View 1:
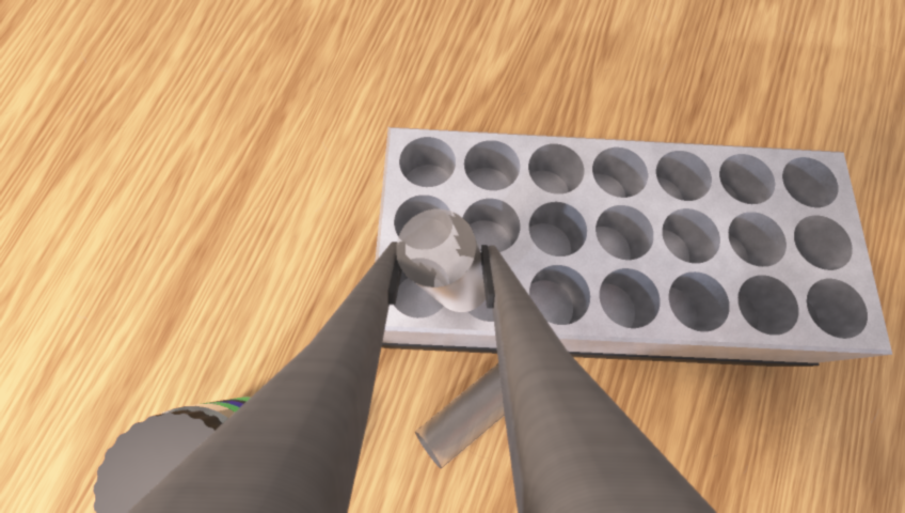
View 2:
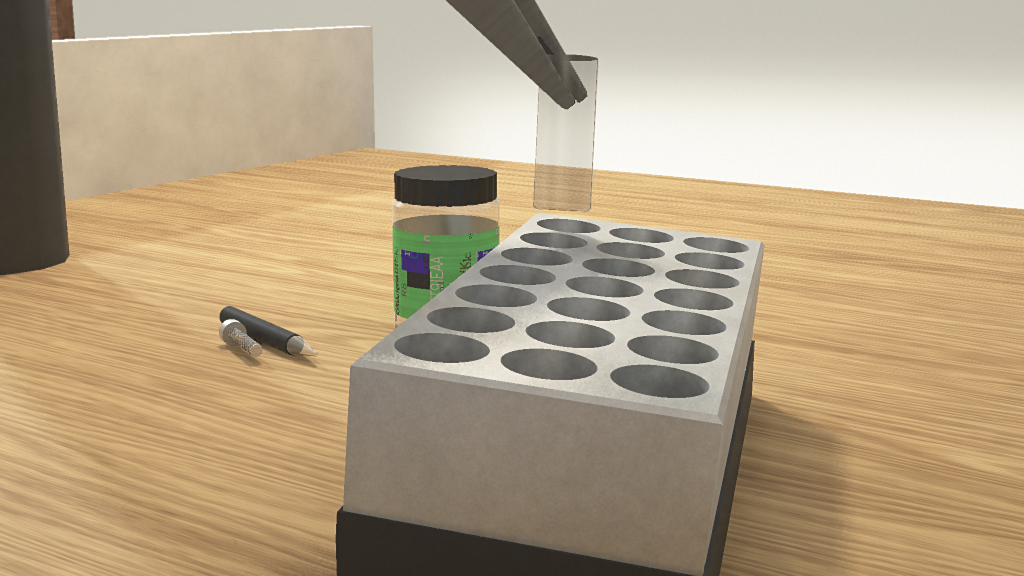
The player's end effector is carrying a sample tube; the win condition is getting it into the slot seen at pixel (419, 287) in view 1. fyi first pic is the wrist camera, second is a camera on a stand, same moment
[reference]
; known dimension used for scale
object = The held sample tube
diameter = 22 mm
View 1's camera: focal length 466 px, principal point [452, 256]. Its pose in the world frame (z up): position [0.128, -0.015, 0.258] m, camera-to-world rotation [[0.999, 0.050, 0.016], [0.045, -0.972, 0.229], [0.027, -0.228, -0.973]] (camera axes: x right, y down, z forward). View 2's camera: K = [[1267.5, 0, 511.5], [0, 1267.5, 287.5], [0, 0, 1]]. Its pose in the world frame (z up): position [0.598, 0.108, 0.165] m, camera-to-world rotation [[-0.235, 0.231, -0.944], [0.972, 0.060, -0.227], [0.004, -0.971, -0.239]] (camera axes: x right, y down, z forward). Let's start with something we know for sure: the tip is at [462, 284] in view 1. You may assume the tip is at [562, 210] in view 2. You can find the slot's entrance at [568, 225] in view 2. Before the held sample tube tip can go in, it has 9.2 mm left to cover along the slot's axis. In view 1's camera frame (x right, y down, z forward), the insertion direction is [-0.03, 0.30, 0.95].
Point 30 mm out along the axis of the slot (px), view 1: [416, 266]
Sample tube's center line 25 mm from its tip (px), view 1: [452, 271]
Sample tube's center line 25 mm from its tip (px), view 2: [565, 143]
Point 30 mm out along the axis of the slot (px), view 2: [575, 149]
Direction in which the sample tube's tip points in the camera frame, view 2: [-0.04, 1.00, 0.07]
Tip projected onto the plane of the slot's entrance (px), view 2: [559, 234]
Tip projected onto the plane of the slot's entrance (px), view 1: [461, 289]
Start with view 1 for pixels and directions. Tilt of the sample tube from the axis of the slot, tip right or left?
Right
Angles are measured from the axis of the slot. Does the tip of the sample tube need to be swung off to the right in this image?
No.
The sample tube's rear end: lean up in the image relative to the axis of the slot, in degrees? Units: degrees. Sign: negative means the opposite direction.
-4
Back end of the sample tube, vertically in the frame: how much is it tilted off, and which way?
4°, down
